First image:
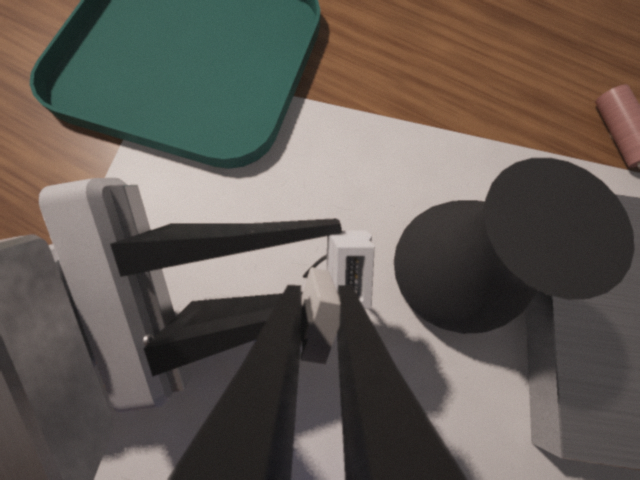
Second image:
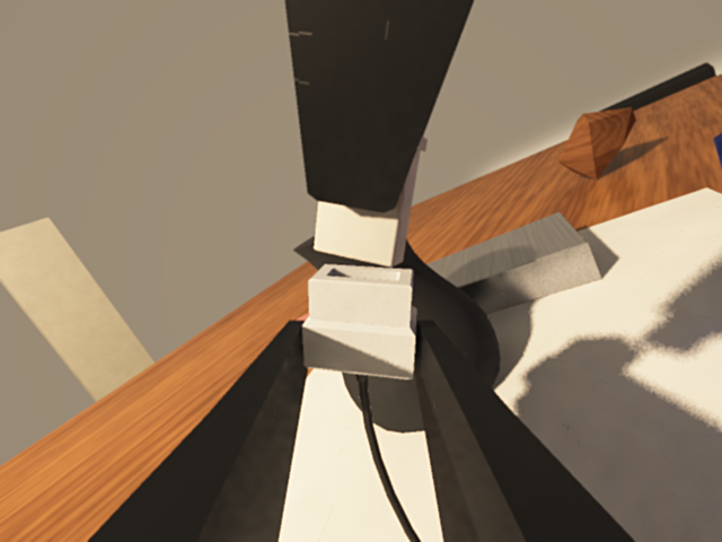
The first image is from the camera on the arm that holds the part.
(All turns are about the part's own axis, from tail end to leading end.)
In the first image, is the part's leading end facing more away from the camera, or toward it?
away
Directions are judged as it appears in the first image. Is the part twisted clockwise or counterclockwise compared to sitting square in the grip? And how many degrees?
clockwise, 16°
